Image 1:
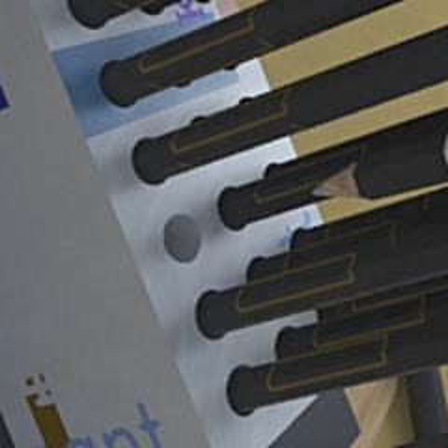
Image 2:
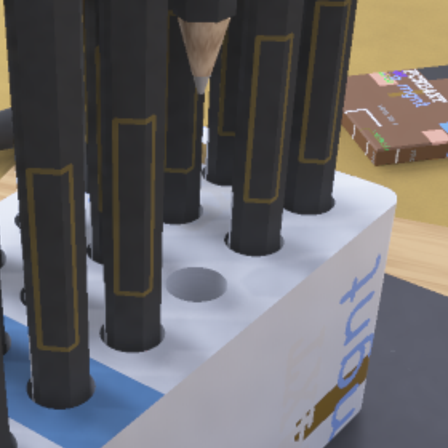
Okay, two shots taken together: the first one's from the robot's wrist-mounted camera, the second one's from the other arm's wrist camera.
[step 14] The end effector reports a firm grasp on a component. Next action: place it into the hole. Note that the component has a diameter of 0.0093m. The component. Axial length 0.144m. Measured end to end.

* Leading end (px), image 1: (314, 192)
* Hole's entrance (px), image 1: (182, 238)
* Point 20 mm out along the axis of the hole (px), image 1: (255, 215)
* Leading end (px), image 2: (200, 92)
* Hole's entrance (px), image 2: (196, 284)
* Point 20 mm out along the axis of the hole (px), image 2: (201, 181)
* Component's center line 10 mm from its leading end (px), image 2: (203, 27)
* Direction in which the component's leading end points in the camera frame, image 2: [0.03, 0.82, 0.58]
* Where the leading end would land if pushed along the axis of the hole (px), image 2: (192, 285)
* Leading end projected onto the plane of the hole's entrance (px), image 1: (181, 234)
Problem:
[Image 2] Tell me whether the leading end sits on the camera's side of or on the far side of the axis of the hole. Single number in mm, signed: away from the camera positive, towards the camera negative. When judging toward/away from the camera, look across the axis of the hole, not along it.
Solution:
-0.5
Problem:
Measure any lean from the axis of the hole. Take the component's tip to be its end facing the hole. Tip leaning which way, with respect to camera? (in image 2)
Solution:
Toward the camera.
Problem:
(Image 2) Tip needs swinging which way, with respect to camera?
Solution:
Away from the camera.
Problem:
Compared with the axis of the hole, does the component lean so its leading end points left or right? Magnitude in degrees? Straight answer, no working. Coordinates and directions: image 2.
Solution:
0 deg
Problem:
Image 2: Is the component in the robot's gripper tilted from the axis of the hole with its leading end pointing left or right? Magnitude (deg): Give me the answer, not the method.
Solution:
0 deg
